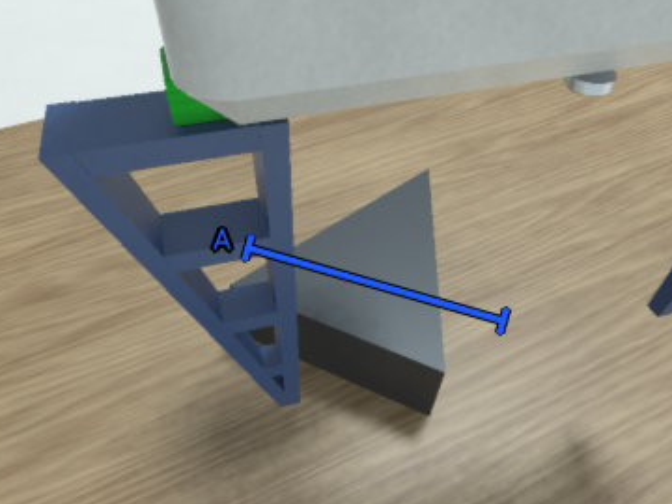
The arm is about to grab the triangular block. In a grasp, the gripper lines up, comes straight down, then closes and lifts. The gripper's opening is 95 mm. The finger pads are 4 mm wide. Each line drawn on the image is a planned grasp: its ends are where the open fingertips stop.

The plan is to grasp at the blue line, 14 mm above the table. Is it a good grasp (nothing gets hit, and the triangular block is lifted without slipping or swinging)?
Yes.
